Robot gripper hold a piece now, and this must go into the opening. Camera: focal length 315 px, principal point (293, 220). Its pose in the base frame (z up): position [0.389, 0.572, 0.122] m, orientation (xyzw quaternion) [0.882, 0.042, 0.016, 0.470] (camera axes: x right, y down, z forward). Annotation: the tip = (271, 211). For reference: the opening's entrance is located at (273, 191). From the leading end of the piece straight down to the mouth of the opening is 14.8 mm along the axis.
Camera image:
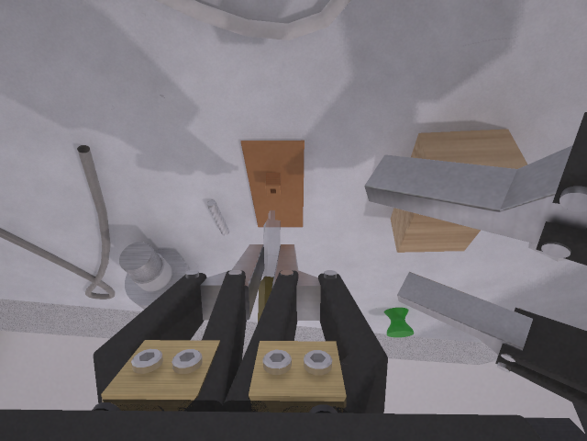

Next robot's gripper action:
Swing the piece's rear end 2.3° to the left and 4.3° nearer to the camera, pivoting on its tip. Turn it 22.5° anticlockwise, as seen from its rear end. Move the piece 1.2 mm further from the camera. Then guide it straight in.

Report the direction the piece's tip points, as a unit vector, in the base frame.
[-0.04, 0.07, -1.00]

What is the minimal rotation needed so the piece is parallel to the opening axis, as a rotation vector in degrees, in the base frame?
[-4, -2, 0]

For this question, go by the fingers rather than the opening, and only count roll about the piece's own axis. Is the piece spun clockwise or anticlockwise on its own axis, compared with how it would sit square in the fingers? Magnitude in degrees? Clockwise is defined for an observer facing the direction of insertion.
Can't tell exactly from this view: probably between 35.0° clockwise and 21.0° anticlockwise. A closer look or another angle would help.

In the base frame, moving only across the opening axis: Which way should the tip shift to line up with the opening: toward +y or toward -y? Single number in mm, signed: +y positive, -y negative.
-1.2

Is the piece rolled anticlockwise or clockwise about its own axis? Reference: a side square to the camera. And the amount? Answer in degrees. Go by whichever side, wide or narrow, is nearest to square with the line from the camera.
Unclear from this view: probably between 40.0° clockwise and 16.0° anticlockwise. I'd look again from closer, or from another side.
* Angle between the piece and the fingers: 47.6°
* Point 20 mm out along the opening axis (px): (271, 221)
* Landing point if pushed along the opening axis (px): (273, 189)
